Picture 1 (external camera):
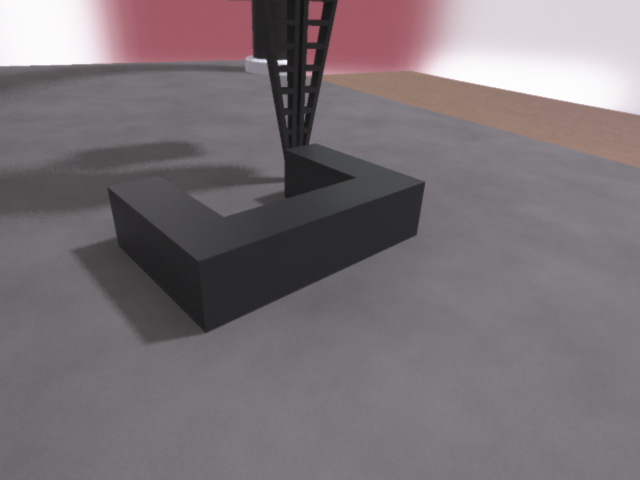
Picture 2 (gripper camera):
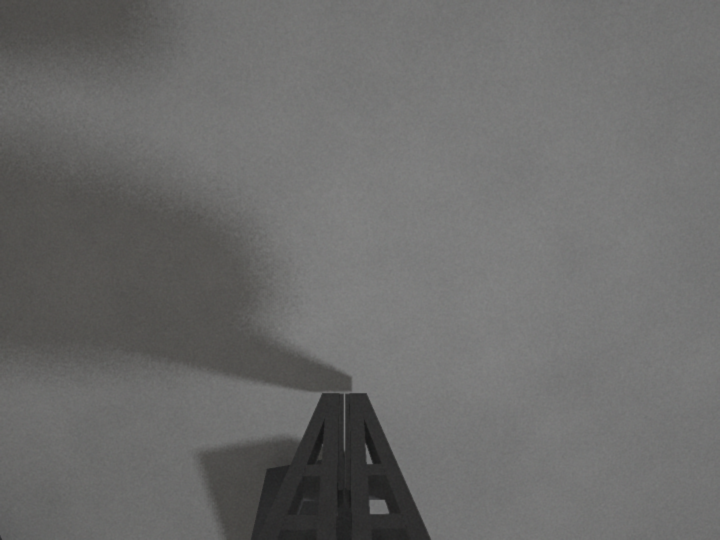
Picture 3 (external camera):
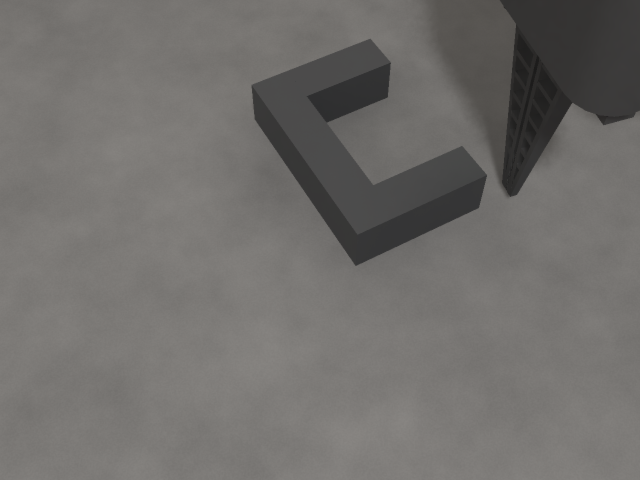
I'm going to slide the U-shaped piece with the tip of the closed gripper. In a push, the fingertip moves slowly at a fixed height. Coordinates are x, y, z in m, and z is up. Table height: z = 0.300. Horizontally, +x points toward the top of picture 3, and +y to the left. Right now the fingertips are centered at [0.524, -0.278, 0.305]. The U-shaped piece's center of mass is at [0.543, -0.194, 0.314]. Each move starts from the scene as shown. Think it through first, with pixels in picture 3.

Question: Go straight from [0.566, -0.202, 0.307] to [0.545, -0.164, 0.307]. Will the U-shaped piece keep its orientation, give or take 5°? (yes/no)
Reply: Center of mass: [349, 151]
Path: [364, 127] to [293, 157]
Looking along the push, its line passes 0.016 m right of the center of mass.
Pushing on the right turns it counterclockwise.
Answer: no

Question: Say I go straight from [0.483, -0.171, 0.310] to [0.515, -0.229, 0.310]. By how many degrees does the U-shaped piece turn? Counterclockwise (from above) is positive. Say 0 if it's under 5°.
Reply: Center of mass: [349, 151]
Path: [306, 247] to [419, 197]
Looking along the push, its line passes 0.042 m right of the center of mass.
Pushing on the right turns it counterclockwise.
Answer: 32

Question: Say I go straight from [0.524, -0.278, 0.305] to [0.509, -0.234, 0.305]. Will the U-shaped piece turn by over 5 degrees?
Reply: Center of mass: [349, 151]
Path: [509, 189] to [428, 211]
Looking along the push, its line passes 0.045 m left of the center of mass.
Pushing on the left turns it clockwise.
Answer: Yes.

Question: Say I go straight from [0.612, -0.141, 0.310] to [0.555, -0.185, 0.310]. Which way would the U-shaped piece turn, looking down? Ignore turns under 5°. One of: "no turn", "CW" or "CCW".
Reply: Center of mass: [349, 151]
Path: [257, 65] to [332, 139]
The line of the push goes through the center of mass.
That leaves almost no lever to turn it.
Answer: no turn

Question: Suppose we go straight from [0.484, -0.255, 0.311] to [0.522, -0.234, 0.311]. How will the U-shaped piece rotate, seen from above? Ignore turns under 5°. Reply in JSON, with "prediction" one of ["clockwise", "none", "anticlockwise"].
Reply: Center of mass: [349, 151]
Path: [477, 245] to [428, 184]
Looking along the push, its line passes 0.025 m right of the center of mass.
Pushing on the right turns it counterclockwise.
Answer: {"prediction": "anticlockwise"}

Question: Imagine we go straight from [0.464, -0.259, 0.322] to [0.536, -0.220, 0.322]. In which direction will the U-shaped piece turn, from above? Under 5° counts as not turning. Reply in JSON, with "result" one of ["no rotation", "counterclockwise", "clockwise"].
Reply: Center of mass: [349, 151]
Path: [492, 266] to [401, 151]
Looking along the push, its line passes 0.019 m right of the center of mass.
Pushing on the right turns it counterclockwise.
Answer: {"result": "counterclockwise"}

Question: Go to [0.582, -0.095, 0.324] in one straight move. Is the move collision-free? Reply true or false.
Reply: Path of the gripper's tip: [509, 189] to [169, 86]
Height above the table: 0.005 m to 0.024 m
After 0.021 m, a finger hits the U-shaped piece at [479, 166].
Answer: false
